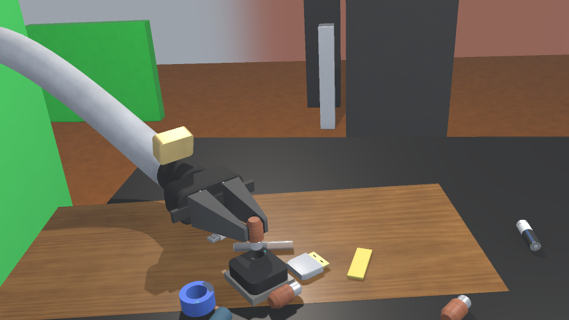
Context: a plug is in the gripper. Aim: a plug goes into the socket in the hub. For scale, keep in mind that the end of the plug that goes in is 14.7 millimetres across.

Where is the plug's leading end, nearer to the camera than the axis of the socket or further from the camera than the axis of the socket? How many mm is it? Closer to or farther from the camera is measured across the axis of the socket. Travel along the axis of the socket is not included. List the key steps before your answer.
Tip at (256, 248), socket at (257, 254)
Gap along the axis ≈ 8.7 mm
Pushed straight in, it lands at (257, 254)
Its miss has a component of 0.5 px further from the camera
Scale that way ≈ 0.49 px/mm
Offset = 0.5 / 0.49 = 1.0 mm
Answer: Further, 1.0 mm
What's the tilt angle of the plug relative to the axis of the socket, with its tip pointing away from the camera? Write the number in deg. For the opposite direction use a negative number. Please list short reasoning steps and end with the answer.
If it were straight, the plug would be seen about 55° from end-on
It's seen about 55° from end-on
Its tail end leans 55 - 55 = 0°
Answer: 0
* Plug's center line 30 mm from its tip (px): (254, 226)
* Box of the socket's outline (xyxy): [251, 250, 264, 258]
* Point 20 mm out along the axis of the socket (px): (256, 240)
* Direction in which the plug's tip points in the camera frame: [0.06, 0.90, 0.43]
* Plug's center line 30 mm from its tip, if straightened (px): (254, 226)
